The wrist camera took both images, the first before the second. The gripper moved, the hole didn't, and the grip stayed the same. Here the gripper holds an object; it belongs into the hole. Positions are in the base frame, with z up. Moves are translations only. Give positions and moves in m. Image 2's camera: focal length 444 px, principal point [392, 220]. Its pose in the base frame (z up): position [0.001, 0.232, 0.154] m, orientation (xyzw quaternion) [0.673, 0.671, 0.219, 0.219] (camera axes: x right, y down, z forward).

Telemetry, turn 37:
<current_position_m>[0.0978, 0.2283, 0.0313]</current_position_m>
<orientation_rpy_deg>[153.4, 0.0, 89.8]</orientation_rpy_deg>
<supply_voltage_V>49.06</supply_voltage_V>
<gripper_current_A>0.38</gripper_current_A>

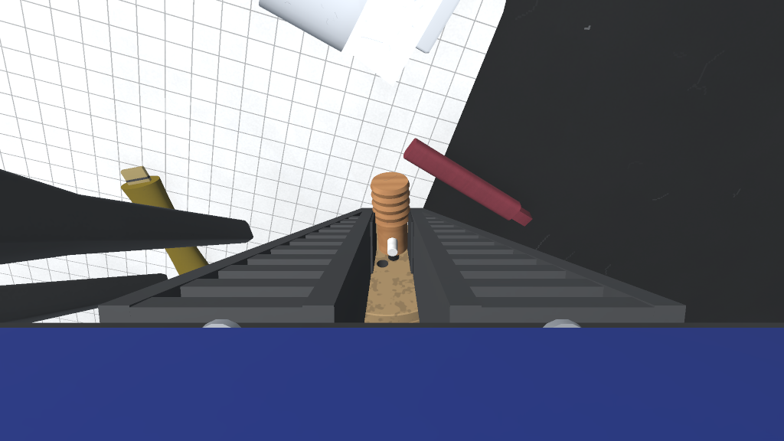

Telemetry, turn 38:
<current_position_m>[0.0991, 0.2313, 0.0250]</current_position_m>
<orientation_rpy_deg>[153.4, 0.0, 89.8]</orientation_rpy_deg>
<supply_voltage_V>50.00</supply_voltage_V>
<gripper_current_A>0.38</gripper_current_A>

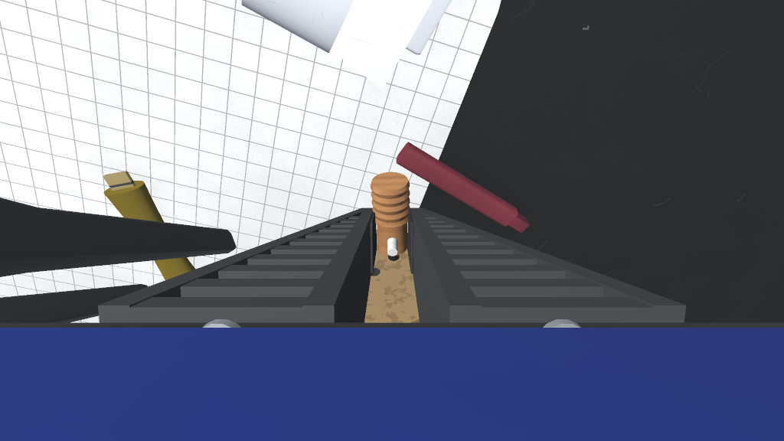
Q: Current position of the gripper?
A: [0.0991, 0.2313, 0.0250]
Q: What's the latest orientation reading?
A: [153.4, 0.0, 89.8]
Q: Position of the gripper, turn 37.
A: [0.0978, 0.2283, 0.0313]
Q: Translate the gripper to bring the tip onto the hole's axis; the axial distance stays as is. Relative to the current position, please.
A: [0.0001, -0.0076, 0.0001]
